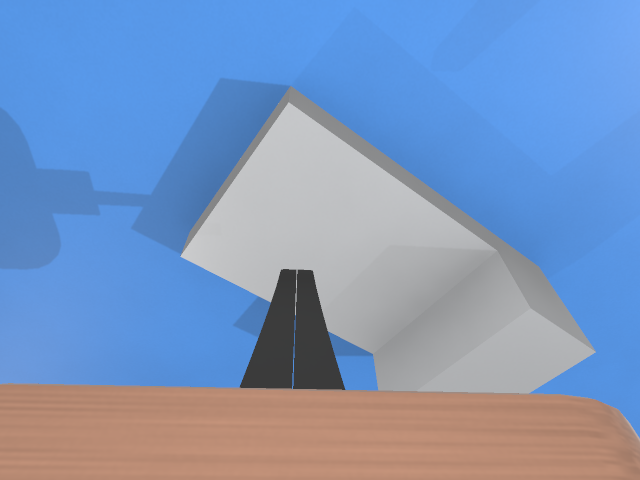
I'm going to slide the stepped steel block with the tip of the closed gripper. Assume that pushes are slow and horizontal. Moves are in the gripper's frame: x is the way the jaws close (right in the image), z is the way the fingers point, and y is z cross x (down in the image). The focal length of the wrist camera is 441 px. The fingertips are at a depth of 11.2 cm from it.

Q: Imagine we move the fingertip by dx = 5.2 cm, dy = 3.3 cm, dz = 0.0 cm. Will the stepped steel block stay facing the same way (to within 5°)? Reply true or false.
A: true

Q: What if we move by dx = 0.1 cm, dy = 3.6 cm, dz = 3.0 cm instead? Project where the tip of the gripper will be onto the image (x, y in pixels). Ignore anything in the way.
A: (299, 297)

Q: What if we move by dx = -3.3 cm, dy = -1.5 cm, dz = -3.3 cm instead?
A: (103, 327)

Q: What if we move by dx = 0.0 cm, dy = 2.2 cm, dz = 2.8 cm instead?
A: (297, 271)

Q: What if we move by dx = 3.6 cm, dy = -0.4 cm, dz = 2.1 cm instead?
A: (421, 223)
